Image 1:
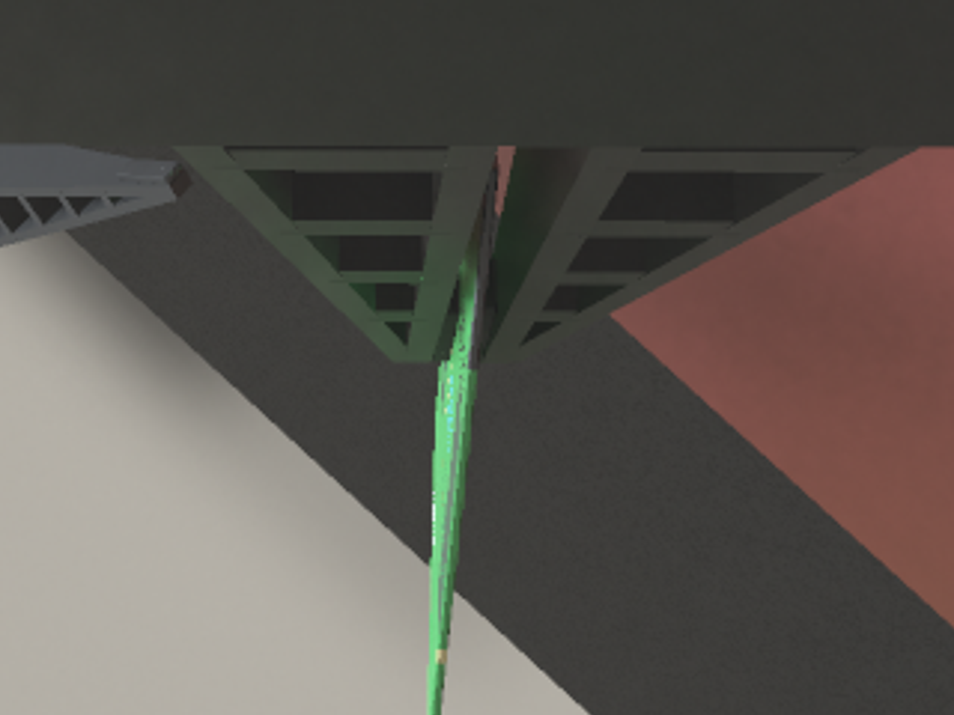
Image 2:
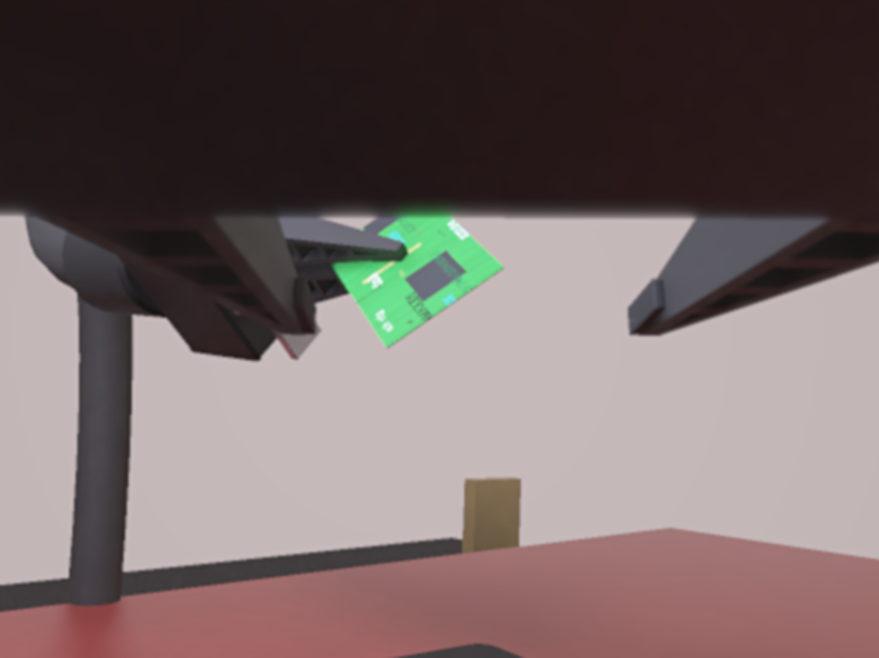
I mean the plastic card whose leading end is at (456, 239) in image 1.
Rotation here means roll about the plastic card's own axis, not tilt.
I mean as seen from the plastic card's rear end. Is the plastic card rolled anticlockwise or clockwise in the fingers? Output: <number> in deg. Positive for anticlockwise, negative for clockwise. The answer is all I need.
-3.9
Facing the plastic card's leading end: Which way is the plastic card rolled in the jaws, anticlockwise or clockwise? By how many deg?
Anticlockwise, 3.9 degrees
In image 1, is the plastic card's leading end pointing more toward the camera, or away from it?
Away
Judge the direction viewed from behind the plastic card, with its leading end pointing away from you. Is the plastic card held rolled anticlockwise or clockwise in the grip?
Clockwise
